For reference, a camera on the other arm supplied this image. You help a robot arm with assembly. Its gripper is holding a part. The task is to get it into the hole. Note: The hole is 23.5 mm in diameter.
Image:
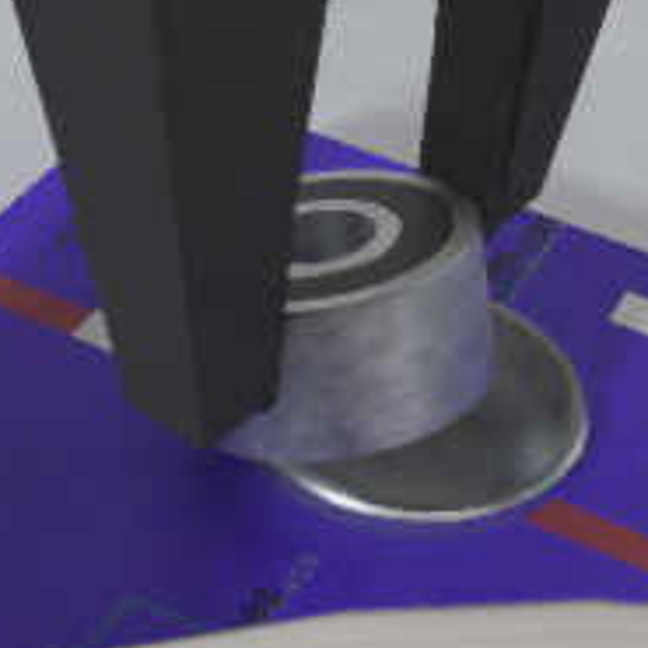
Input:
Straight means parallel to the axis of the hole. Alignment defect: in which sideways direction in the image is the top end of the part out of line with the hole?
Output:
Left

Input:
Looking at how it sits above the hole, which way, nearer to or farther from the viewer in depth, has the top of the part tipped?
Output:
Away from the viewer

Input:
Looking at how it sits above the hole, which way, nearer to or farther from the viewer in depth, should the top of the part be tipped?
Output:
Toward the viewer

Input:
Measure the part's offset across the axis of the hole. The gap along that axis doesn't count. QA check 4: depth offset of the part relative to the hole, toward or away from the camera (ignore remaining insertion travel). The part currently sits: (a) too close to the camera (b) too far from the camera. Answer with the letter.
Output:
a

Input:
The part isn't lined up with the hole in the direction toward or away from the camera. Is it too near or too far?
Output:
Too near
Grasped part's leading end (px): (336, 376)
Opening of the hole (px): (413, 389)
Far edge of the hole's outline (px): (423, 289)
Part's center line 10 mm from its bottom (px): (316, 248)
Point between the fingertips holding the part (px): (348, 303)
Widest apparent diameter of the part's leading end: 324 px
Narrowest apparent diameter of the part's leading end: 154 px
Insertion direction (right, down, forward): [-0.10, 0.86, 0.50]
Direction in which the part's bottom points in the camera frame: [0.12, 0.94, 0.31]
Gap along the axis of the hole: 3.6 mm
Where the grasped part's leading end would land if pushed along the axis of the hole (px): (331, 415)
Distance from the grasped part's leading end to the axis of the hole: 6.8 mm
